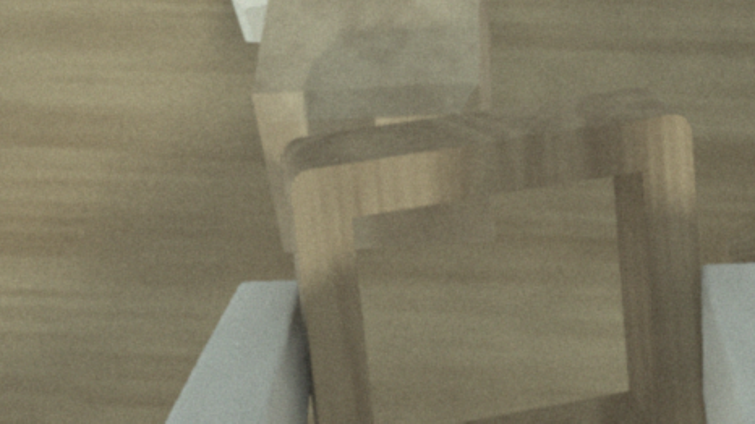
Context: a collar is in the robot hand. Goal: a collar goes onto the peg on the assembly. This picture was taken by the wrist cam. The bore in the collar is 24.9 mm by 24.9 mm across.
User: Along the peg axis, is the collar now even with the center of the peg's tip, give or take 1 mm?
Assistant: no
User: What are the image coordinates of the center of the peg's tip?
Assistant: (376, 184)
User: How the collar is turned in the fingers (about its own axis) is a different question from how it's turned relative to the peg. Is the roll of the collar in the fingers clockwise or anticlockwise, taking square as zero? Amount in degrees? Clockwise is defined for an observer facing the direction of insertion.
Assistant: anticlockwise, 3°
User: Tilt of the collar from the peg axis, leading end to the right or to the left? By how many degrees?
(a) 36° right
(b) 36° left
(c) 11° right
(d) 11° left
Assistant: d
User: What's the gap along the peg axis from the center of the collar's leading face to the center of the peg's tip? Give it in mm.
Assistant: 15.5 mm
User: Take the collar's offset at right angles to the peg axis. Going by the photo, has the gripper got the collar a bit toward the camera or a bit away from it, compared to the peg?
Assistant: A bit toward the camera, 2.2 mm.
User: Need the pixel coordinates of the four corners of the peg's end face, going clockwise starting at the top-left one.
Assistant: (273, 122), (460, 112), (472, 242), (298, 252)
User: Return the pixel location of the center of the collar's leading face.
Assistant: (488, 290)
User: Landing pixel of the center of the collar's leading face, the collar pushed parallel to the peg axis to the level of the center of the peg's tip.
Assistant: (487, 171)
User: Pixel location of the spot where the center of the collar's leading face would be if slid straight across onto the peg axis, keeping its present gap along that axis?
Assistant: (368, 303)
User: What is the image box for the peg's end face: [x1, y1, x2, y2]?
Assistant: [273, 112, 472, 252]
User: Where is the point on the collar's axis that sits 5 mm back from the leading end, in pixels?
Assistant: (500, 311)
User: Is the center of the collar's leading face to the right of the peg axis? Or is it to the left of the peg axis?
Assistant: right
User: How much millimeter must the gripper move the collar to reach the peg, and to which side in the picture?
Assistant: 10.9 mm to the left
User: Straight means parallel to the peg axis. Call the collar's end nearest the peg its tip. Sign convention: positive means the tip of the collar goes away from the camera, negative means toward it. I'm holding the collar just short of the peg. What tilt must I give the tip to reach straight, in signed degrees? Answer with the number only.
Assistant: -26
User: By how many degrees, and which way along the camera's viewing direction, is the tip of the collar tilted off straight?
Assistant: 26° away from the camera
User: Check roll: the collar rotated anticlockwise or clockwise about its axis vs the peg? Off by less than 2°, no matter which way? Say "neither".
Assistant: neither
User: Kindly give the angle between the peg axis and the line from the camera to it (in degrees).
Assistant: 44°
